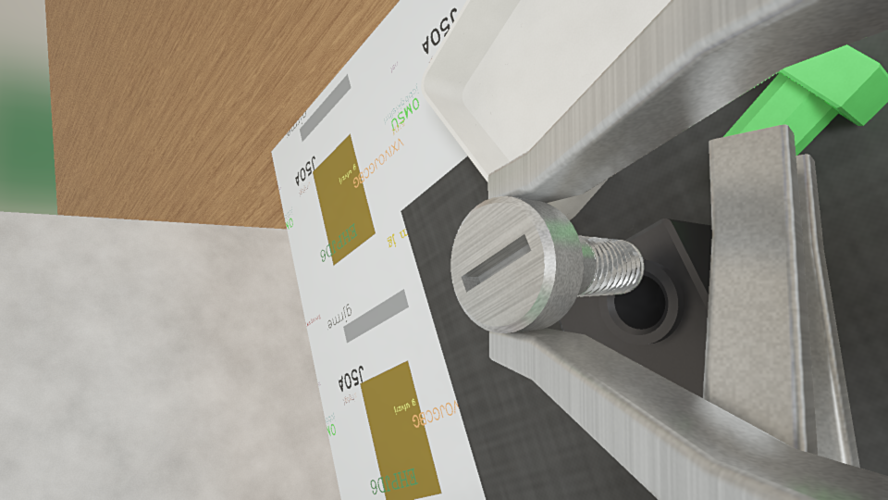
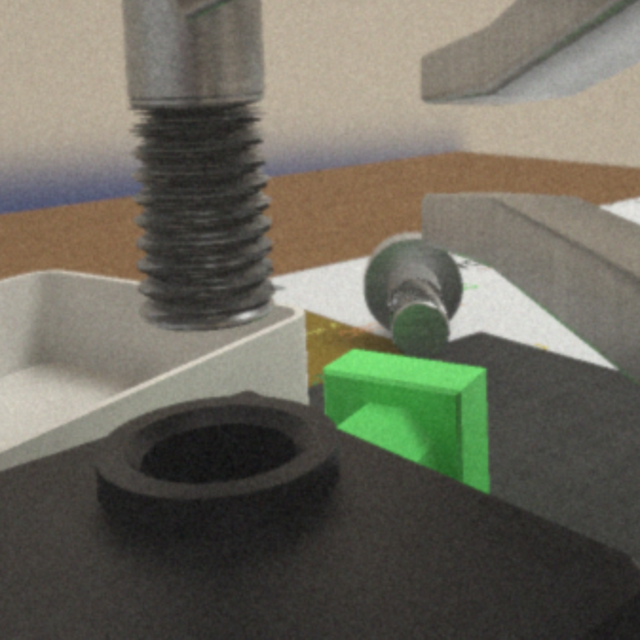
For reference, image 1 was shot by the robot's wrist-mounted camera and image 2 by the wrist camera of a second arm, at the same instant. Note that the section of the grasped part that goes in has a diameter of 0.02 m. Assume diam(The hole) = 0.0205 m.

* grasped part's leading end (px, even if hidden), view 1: [619, 267]
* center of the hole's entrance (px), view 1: [636, 302]
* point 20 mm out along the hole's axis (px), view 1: [608, 303]
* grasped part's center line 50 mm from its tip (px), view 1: [533, 265]
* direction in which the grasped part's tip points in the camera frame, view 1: [0.72, 0.03, 0.69]
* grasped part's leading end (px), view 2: [208, 312]
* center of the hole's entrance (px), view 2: [218, 440]
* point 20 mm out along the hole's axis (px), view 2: [211, 292]
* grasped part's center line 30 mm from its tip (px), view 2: [197, 105]
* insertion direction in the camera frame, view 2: [0.04, 1.00, 0.08]
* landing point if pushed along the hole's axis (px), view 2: [213, 404]
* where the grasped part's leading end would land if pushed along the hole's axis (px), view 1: [638, 267]
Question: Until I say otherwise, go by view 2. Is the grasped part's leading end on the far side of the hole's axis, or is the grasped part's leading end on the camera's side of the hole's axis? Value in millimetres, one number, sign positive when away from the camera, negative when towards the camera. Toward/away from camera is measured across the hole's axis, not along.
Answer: +13.0
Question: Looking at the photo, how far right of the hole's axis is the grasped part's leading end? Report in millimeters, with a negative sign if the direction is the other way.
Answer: -0.5
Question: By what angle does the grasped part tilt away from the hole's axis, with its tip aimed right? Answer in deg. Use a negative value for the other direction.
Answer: 0
